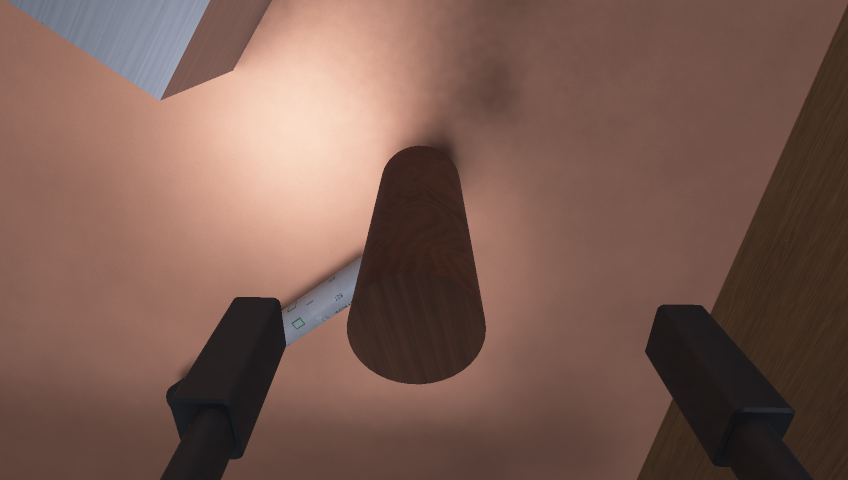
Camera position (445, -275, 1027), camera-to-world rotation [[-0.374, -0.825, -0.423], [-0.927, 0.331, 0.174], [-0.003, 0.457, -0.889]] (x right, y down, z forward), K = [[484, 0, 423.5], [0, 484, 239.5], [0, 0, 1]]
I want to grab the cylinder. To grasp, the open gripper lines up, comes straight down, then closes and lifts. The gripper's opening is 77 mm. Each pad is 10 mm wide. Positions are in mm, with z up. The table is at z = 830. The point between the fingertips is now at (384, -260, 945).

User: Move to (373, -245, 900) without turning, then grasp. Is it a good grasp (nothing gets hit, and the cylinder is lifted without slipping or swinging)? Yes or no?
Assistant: Yes
